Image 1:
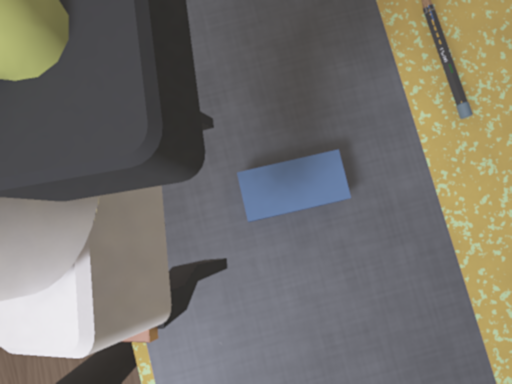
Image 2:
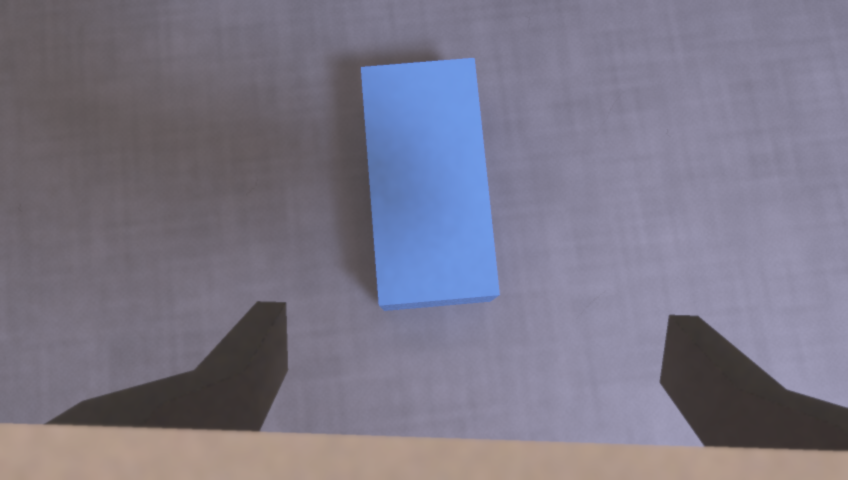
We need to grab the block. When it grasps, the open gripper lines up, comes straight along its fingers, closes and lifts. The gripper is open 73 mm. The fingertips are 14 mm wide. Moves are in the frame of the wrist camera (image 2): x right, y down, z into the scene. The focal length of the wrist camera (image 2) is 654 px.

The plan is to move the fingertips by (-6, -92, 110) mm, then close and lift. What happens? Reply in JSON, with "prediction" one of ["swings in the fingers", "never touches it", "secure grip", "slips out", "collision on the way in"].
{"prediction": "never touches it"}
